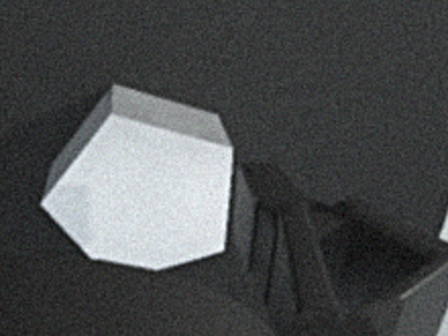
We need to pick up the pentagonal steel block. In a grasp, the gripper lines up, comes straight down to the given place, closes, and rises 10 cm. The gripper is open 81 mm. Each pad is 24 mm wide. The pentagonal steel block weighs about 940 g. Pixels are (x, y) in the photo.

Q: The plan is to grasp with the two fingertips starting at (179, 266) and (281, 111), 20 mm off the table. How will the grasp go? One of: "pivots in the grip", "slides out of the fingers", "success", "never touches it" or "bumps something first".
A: slides out of the fingers
